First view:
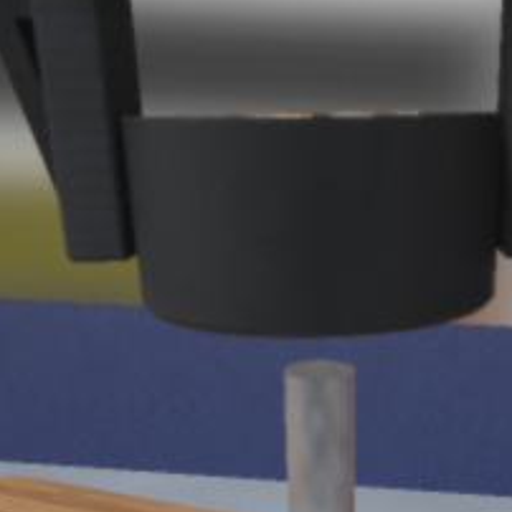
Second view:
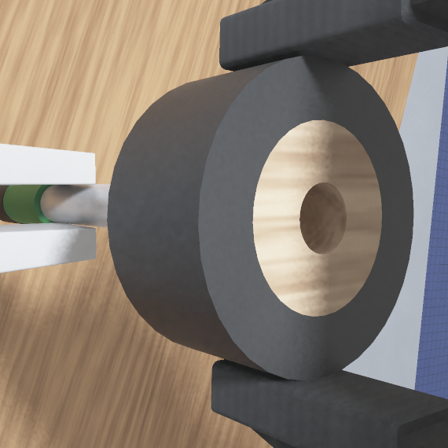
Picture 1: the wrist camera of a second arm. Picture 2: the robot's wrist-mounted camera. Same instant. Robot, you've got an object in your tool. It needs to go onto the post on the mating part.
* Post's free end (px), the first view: (319, 369)
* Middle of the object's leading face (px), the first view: (319, 298)
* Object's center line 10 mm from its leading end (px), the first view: (316, 207)
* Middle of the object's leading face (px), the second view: (221, 214)
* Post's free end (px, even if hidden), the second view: (194, 210)
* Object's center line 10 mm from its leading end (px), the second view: (269, 216)
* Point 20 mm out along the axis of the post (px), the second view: (284, 215)
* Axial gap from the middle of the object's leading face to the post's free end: 8.9 mm
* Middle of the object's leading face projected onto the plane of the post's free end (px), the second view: (185, 212)
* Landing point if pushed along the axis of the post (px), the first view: (320, 373)

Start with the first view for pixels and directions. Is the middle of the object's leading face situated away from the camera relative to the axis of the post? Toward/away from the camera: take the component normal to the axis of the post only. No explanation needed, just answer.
No

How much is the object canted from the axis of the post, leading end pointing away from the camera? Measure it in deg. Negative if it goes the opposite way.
0

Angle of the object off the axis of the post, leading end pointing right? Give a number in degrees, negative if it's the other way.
+1

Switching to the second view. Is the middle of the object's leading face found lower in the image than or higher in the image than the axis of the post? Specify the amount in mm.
Lower, 0.3 mm
